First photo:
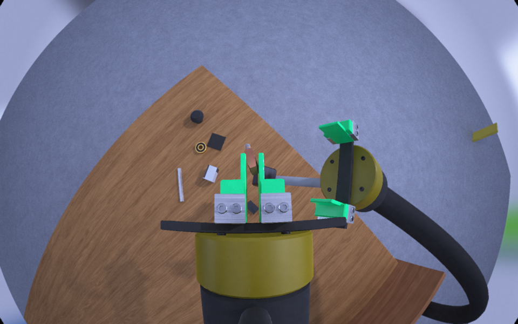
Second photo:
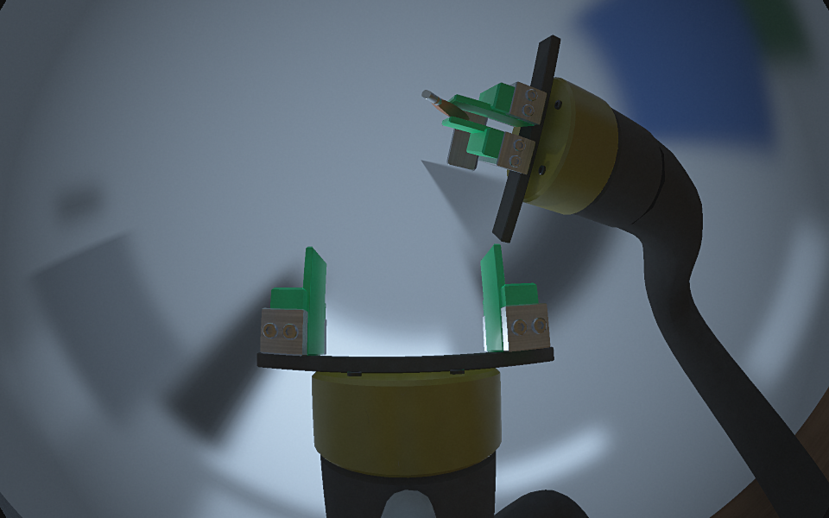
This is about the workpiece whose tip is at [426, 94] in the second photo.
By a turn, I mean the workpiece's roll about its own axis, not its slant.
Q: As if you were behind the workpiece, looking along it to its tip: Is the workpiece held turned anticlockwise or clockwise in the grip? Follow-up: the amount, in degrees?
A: 16° anticlockwise
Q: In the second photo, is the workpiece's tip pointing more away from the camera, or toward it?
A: Toward
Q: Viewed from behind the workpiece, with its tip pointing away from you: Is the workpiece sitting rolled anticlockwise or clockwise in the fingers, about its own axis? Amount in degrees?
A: 16° anticlockwise
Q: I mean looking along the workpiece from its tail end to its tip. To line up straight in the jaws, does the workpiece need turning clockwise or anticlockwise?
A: Clockwise
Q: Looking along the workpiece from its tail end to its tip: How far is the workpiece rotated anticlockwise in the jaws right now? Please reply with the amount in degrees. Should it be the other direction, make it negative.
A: +16
